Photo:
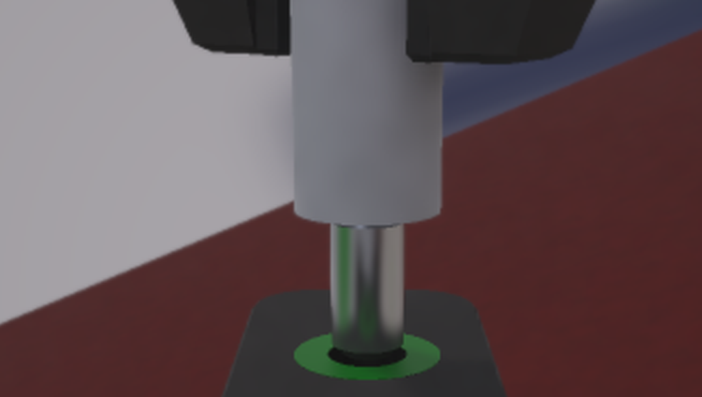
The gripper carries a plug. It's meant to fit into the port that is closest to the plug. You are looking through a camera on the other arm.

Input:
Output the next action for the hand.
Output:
It's lined up and straight, so slide it straight in.

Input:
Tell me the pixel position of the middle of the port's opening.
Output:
[367, 354]

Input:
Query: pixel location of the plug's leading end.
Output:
[367, 351]

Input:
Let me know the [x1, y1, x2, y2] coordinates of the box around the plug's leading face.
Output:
[342, 343, 392, 360]

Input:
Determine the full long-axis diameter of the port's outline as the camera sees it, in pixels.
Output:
79 px

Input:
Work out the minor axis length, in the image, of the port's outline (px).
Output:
27 px

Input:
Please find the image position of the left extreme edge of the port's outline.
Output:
[327, 353]

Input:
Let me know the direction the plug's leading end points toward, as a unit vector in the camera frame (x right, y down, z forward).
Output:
[0.00, 0.96, 0.28]

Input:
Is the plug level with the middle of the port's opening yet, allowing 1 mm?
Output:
Yes

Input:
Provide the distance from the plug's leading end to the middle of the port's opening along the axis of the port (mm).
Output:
0.2 mm

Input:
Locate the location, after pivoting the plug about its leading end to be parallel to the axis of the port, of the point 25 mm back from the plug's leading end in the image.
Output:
[368, 12]

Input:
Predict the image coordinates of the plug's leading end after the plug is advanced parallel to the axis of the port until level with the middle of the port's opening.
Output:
[367, 353]
